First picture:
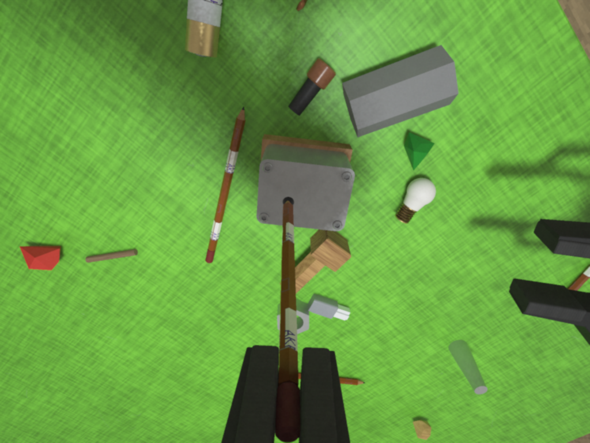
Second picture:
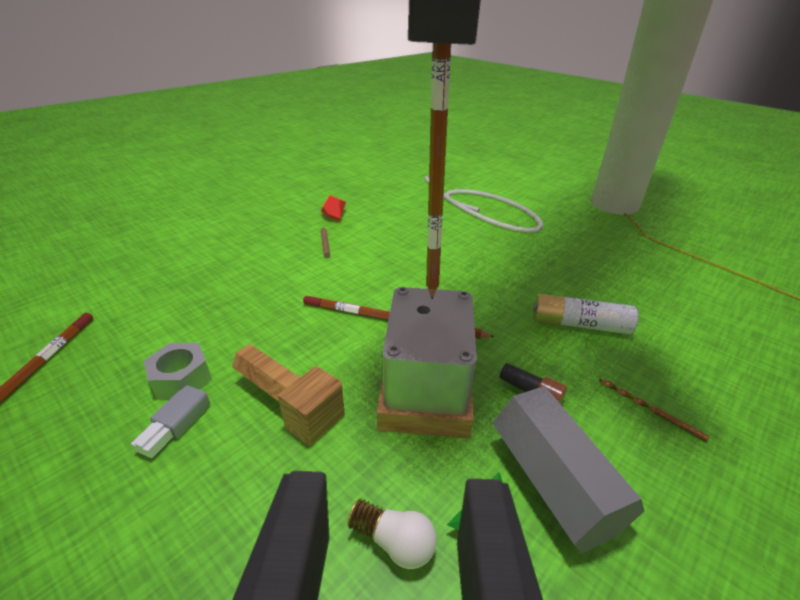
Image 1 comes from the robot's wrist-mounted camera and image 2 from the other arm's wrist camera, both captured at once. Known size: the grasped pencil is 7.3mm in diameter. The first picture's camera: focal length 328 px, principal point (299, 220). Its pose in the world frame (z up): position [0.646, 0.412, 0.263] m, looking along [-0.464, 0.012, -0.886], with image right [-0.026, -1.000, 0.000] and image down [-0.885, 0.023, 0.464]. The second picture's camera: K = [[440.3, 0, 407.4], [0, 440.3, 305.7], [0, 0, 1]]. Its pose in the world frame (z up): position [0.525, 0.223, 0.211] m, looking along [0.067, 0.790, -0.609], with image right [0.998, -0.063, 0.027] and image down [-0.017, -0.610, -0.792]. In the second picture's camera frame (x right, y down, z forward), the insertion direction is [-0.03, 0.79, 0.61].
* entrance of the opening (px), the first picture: (288, 202)
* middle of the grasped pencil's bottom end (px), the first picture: (287, 200)
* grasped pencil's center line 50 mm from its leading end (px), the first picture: (287, 241)
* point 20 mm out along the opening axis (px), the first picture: (287, 215)
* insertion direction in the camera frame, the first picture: [0.00, -0.46, 0.89]
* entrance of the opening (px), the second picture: (423, 309)
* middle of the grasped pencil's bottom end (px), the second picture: (432, 299)
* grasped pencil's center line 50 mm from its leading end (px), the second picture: (435, 220)
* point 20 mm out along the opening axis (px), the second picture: (425, 281)
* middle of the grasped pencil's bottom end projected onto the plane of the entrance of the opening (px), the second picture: (431, 309)
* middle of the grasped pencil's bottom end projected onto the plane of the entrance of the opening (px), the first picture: (288, 196)

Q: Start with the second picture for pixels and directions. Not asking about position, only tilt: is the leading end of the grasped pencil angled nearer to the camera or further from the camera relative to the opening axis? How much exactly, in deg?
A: further, 2°

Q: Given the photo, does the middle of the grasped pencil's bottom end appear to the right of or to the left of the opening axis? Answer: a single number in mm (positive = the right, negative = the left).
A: 4.5

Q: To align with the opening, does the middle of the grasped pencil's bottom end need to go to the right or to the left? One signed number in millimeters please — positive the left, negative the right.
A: 4.5

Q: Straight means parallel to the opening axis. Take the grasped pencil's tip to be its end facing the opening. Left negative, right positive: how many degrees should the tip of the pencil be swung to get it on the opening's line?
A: -2°

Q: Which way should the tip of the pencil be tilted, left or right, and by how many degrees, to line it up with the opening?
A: Left, 2 degrees

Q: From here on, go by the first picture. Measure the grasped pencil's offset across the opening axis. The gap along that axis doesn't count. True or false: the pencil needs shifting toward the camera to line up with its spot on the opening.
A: False

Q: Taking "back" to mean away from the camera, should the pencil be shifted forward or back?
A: back
